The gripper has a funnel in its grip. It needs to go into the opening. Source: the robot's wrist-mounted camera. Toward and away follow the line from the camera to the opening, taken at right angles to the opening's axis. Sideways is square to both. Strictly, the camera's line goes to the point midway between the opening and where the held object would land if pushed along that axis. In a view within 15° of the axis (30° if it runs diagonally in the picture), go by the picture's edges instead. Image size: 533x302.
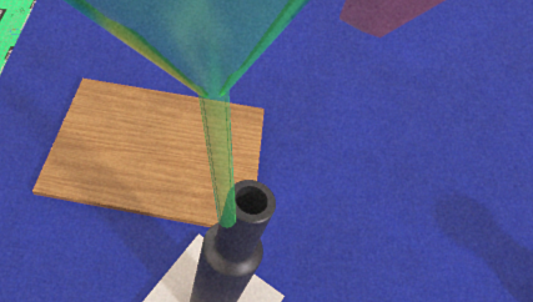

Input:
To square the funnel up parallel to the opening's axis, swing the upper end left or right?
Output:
Right

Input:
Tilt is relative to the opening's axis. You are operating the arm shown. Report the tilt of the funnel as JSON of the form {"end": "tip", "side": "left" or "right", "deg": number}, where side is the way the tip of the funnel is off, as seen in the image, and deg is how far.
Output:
{"end": "tip", "side": "right", "deg": 14}

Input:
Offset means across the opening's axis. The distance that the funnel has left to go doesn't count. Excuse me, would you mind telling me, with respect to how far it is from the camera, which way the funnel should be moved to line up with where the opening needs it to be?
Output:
Farther from the camera

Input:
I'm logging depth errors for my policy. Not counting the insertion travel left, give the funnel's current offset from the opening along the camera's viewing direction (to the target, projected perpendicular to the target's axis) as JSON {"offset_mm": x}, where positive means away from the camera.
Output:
{"offset_mm": -11}

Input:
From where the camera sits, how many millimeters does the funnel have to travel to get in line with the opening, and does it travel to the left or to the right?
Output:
5 mm, to the right

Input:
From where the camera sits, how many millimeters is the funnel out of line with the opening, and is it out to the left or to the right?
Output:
5 mm, to the left

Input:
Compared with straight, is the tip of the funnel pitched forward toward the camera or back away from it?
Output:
The tip is pitched forward toward the camera.

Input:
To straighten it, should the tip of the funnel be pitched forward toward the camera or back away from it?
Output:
The tip should be pitched back away from the camera.

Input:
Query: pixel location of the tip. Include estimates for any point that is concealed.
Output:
(226,220)

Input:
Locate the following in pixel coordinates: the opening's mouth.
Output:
(251,200)

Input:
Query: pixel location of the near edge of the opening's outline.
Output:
(247,213)

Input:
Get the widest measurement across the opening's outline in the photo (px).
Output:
33 px

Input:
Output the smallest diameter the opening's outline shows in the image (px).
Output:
28 px

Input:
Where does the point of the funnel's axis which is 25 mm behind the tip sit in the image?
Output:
(220,160)

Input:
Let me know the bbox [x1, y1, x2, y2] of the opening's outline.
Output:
[235, 186, 267, 214]

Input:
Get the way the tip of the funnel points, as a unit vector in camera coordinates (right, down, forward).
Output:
[0.14, 0.66, 0.74]

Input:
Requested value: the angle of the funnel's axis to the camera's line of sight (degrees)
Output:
36°

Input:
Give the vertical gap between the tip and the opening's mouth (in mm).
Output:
3 mm

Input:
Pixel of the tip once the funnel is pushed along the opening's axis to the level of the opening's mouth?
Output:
(225,224)

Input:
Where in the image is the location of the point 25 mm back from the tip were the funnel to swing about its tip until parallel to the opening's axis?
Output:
(241,174)
